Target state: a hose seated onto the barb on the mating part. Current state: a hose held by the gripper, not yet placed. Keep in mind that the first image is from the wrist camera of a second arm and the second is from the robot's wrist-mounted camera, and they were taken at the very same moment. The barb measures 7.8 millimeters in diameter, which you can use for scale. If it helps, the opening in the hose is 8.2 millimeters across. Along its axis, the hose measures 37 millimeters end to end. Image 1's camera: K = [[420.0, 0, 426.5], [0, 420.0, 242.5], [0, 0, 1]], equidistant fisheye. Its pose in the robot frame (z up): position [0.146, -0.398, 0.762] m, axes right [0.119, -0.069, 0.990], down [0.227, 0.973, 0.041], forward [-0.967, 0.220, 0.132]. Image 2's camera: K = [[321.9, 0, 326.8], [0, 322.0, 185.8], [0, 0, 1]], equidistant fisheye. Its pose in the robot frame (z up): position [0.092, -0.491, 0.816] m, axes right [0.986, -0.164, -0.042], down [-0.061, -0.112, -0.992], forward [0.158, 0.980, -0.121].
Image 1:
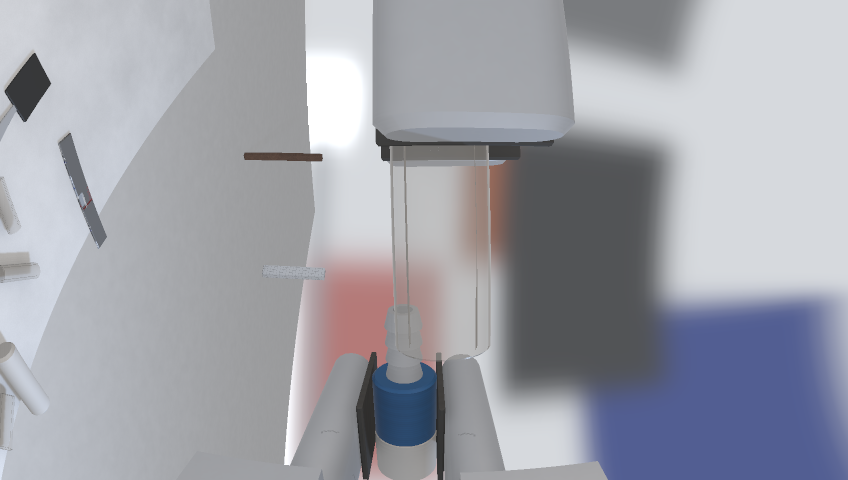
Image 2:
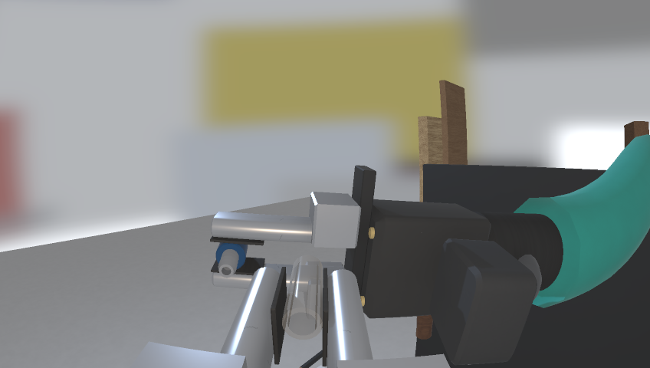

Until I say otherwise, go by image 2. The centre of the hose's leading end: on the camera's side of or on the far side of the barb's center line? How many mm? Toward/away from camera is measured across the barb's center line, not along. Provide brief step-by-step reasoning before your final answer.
Image 2: leading end at (307, 268), barb at (226, 271)
Image 1: leading end at (443, 346), barb at (403, 309)
Let g be the gap along the axis, d the offset away from image 2's camera, and s the offset to the right in image 2
s ≈ 32.3 mm
In image 2 it looks -9.8 mm out along the axis: 0.45 g + 0.86 d - 0.24 s = -9.8
In image 1 it looks -4.5 mm out along the axis: 0.93 g + 0.02 d - 0.38 s = -4.5
Solving: g = 8.5 mm, d = -6.8 mm
So: Camera's side, 6.8 mm

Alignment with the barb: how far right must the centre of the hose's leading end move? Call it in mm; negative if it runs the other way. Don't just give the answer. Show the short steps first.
Leading end at (307, 268), barb at (226, 271)
Gap along the axis ≈ 8.5 mm
Pushed straight on, it lands at (305, 259)
Its miss has a component of 79.3 px right
Scale that way ≈ 2.46 px/mm
Offset = 79.3 / 2.46 = 32.2 mm
So: -32.2

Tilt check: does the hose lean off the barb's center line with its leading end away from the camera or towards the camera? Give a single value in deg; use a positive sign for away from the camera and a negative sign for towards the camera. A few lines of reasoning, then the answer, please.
Leading end at (307, 268)
30 mm back along its center line: (303, 311)
If it were straight, that would be at (319, 309)
The difference has a component of 2.2 px away from the camera
At about 2.79 px/mm, that's 2.2 / 2.79 = 0.8 mm
Its tail end leans asin(0.8 / 30) = 2° that way, so its leading end points towards the camera
So: -2

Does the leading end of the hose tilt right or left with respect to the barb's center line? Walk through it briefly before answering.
Leading end at (307, 268)
30 mm back along its center line: (303, 311)
If it were straight, that would be at (319, 309)
The difference has a component of 15.2 px left
At about 3.33 px/mm, that's 15.2 / 3.33 = 4.6 mm
Its tail end leans asin(4.6 / 30) = 9° that way, so its leading end points right
So: Right
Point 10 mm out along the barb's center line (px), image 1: (402, 261)
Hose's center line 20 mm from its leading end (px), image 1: (439, 177)
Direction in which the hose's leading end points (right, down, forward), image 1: [0.02, 1.00, 0.08]
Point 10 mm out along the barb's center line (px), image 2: (223, 282)
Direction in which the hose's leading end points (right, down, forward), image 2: [-0.01, -0.19, 0.98]
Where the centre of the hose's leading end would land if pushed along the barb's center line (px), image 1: (441, 403)
